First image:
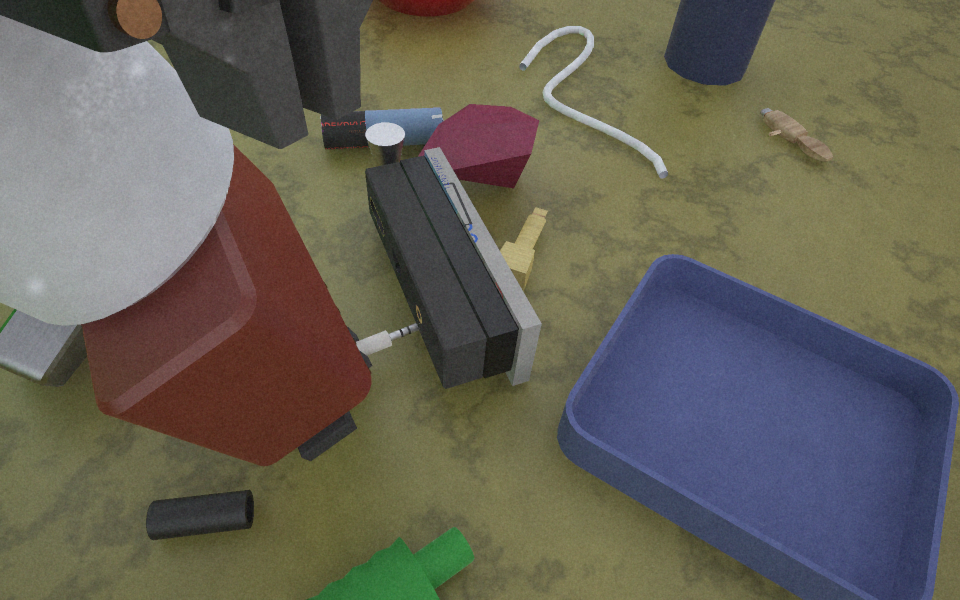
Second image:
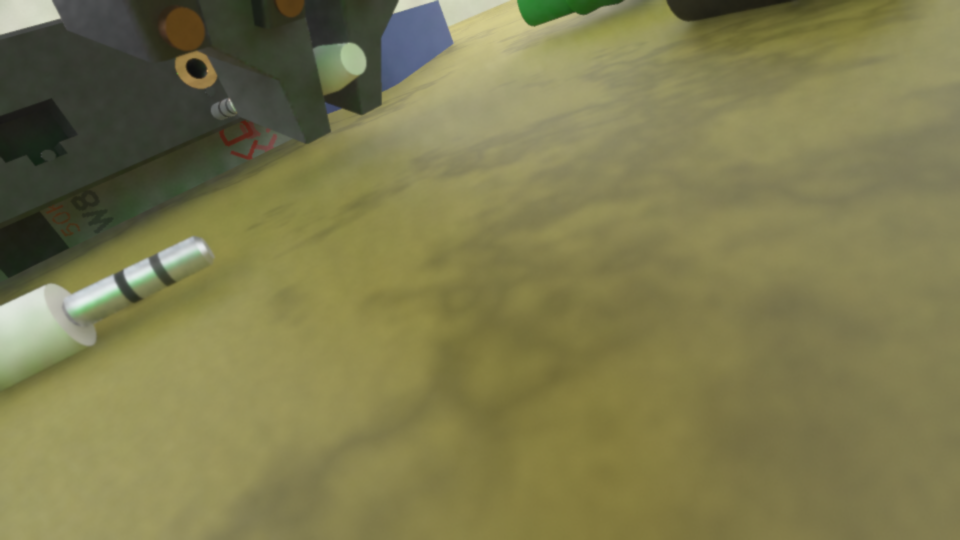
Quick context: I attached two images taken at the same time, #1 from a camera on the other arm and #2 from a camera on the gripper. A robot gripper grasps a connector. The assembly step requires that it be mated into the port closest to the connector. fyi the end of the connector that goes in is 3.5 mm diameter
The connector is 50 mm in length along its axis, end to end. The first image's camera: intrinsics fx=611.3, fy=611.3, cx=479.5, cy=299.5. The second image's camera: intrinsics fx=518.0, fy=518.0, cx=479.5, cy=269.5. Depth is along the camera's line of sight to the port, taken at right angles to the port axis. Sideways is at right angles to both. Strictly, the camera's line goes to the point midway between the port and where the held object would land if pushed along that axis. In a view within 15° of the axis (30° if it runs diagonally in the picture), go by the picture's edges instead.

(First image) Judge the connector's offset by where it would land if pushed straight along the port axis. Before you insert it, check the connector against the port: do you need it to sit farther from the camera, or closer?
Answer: Closer
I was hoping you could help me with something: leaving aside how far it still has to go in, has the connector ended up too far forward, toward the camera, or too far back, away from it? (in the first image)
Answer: back
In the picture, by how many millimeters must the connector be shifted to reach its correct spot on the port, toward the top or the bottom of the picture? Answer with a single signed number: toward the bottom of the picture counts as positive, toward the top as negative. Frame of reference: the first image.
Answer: -4.8 mm
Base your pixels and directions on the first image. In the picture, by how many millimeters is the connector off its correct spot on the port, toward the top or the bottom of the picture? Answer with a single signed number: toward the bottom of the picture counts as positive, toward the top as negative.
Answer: +4.8 mm
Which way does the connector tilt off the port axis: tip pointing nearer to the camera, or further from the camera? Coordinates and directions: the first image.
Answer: further
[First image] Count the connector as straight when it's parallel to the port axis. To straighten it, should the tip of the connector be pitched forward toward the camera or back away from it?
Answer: The tip should be pitched forward toward the camera.
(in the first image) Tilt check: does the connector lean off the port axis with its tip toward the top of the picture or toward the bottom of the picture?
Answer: up
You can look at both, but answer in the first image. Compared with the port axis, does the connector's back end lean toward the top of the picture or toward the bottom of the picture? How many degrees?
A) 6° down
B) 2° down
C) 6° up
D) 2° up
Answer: A
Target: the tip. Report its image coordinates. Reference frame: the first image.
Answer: (418, 326)
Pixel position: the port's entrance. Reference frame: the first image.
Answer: (419, 314)
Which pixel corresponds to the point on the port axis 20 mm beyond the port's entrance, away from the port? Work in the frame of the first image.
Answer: (373, 327)
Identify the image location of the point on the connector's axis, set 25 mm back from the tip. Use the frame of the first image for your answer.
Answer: (364, 347)
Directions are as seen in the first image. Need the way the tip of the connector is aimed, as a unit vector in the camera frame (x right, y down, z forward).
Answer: [0.87, -0.34, 0.34]
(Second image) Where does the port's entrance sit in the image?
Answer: (196, 68)
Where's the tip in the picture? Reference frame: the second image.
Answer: (218, 111)
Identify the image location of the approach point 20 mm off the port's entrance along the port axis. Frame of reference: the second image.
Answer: (226, 49)
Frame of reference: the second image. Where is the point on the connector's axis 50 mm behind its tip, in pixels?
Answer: (352, 59)
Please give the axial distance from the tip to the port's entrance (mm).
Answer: 0.3 mm
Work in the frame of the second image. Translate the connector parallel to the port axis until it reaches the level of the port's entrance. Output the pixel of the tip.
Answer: (218, 112)
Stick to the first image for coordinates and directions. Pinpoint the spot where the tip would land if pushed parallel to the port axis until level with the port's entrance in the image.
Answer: (418, 326)
